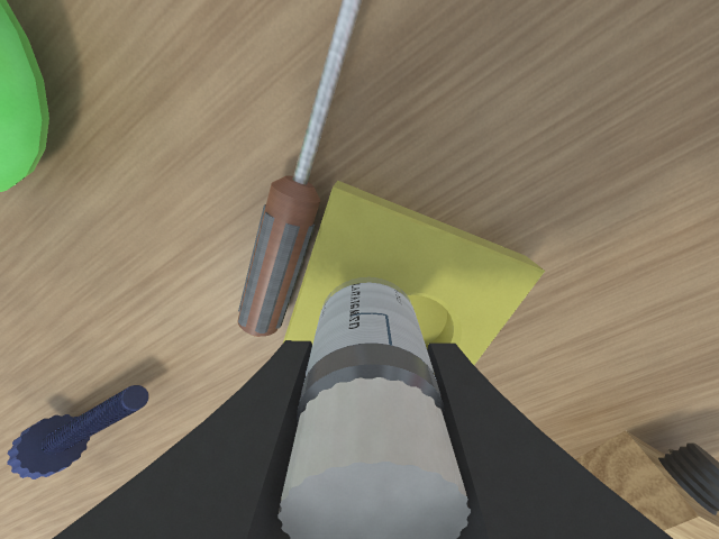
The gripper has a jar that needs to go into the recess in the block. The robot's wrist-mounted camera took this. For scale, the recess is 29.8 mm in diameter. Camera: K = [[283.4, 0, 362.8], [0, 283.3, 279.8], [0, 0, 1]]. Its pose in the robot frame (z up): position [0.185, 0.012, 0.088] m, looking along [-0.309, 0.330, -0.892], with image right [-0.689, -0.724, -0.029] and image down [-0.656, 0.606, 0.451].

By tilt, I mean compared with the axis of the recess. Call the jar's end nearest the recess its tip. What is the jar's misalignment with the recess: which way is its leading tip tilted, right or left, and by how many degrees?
Left, 2 degrees
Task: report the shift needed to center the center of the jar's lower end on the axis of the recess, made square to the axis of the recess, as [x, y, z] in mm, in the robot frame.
[-20.6, 0.7, 0.0]
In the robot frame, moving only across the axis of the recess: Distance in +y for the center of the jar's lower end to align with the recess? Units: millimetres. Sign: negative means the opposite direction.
0.7
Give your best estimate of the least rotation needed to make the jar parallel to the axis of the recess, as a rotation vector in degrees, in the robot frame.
[-2, 1, 0]
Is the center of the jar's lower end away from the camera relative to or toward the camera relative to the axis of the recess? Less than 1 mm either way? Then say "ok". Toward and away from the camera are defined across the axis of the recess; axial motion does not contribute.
Toward
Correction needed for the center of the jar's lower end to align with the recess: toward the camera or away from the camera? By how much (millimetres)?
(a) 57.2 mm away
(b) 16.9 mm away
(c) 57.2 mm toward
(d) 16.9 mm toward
b
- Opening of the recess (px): (409, 337)
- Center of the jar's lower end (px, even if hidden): (367, 315)
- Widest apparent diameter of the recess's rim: 91 px
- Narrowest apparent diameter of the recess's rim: 72 px
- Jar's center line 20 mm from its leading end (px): (369, 367)
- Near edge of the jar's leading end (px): (362, 281)
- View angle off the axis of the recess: 39 degrees
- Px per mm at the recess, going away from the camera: 2.4
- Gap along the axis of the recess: 10.4 mm
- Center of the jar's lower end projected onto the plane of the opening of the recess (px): (367, 296)
